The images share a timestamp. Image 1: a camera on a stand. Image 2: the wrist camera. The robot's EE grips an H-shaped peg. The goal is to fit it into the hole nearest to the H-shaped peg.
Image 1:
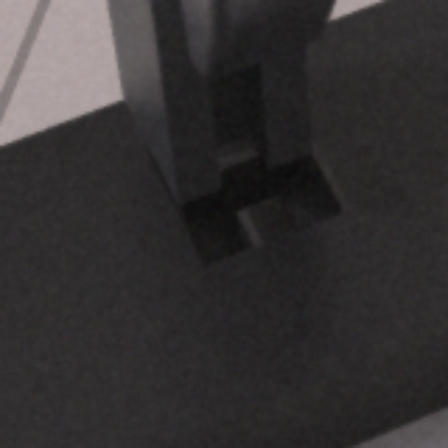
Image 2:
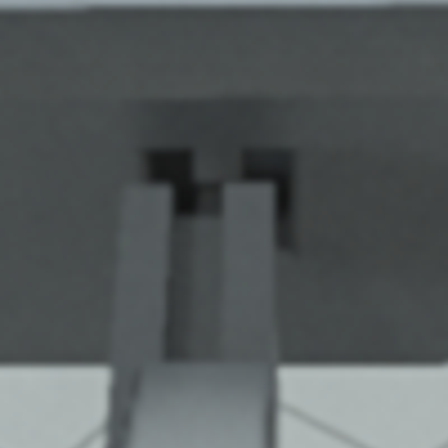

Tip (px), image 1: [216, 124]
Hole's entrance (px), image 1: [248, 178]
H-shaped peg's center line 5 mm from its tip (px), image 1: [213, 95]
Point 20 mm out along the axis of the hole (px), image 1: [229, 59]
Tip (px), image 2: [201, 234]
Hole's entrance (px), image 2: [219, 206]
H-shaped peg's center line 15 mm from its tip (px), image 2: [198, 359]
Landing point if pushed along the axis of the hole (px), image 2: [204, 186]
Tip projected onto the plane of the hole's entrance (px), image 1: [223, 163]
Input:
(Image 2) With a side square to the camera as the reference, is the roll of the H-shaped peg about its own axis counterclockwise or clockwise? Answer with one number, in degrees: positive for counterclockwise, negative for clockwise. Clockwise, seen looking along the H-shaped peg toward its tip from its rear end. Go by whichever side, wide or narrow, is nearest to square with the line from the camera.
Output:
4
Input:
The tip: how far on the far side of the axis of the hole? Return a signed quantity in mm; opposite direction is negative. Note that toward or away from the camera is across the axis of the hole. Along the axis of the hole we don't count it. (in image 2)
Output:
-2.7
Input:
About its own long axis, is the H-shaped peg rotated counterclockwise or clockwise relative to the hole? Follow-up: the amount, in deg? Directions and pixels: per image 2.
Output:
Counterclockwise, 1 degree
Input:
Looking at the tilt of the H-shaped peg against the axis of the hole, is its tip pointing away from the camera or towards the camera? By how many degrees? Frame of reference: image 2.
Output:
Towards, 3 degrees
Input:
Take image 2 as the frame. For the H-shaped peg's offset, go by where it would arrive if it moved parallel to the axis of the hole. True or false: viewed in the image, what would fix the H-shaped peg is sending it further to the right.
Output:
True
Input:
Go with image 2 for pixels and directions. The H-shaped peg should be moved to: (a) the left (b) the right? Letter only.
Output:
b
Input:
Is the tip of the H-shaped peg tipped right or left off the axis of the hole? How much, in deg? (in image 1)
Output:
Left, 2 degrees
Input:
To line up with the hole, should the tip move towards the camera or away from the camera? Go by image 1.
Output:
Towards
